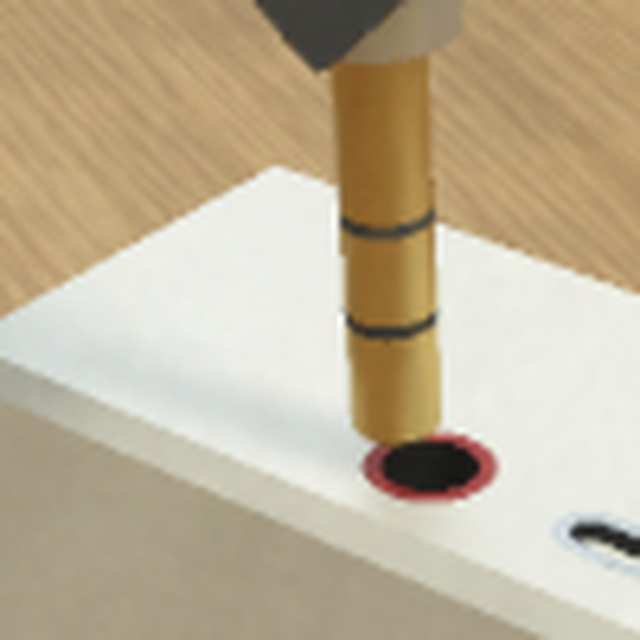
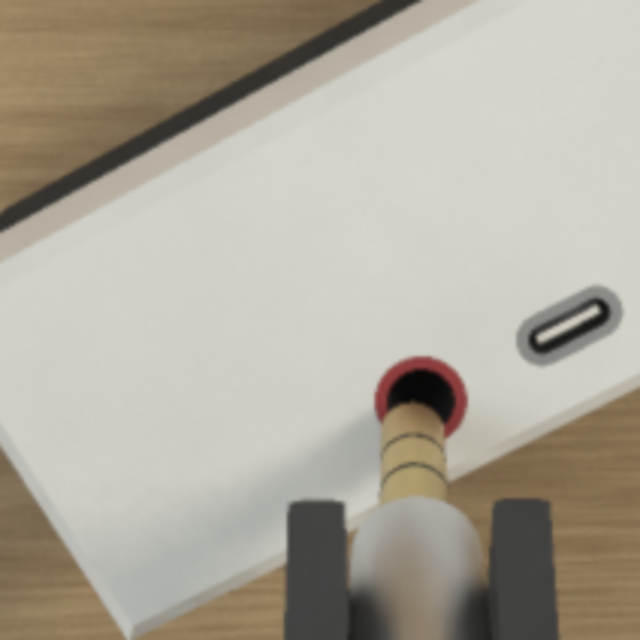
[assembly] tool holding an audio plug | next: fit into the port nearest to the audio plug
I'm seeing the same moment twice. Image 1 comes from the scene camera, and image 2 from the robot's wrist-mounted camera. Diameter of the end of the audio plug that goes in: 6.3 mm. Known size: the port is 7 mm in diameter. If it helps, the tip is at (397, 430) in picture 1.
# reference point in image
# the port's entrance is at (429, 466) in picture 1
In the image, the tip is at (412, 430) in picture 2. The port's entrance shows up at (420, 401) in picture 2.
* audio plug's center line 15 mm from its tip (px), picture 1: (387, 237)

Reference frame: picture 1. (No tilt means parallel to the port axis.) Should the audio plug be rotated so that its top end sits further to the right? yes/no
yes

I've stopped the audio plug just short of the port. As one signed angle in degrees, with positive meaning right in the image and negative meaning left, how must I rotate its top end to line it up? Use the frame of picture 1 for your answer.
3°
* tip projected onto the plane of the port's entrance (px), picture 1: (396, 466)
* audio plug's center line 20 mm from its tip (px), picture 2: (414, 510)
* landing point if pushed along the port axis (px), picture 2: (411, 421)
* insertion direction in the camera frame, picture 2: [-0.03, -0.41, 0.91]
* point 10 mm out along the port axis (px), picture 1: (432, 340)
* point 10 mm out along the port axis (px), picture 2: (424, 432)

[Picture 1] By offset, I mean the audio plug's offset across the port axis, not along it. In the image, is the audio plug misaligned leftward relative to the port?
Yes

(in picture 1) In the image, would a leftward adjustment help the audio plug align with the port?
No

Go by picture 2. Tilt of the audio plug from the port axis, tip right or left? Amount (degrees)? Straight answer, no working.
1° right
